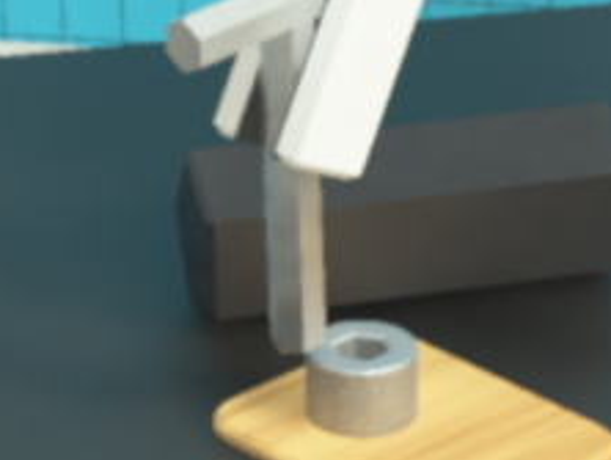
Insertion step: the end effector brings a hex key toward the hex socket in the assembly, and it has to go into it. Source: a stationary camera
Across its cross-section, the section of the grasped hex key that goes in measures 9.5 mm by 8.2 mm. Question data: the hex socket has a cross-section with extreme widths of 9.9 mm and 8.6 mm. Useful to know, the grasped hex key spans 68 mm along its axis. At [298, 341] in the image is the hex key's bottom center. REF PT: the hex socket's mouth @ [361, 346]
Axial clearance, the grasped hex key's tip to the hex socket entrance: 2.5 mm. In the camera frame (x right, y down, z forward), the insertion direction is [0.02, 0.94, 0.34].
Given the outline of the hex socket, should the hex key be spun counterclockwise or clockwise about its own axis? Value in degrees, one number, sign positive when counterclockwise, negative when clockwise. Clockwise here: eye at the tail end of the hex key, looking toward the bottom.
0.0
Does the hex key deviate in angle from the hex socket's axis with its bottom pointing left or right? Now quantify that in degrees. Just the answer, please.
right, 1.1°
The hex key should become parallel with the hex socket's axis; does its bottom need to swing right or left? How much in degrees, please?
left, 1.1°
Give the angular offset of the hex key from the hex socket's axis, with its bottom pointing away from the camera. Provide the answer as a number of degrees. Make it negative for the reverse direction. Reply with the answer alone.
3.2
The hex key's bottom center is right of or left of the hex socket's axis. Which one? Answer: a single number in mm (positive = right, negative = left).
-10.6
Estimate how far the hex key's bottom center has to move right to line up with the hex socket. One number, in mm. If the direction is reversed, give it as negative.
10.6
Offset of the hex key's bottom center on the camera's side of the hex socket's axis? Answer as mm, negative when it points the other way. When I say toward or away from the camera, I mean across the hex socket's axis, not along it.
2.9
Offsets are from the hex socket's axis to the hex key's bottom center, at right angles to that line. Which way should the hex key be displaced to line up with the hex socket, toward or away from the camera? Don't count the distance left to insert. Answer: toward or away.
away
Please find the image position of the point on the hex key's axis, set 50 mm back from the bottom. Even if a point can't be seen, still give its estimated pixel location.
[288, 73]
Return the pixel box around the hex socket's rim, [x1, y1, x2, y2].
[334, 333, 388, 359]
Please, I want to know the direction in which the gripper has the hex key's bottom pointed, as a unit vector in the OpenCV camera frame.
[0.04, 0.92, 0.39]
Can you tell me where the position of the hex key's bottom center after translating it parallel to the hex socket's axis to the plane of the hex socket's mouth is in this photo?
[298, 354]
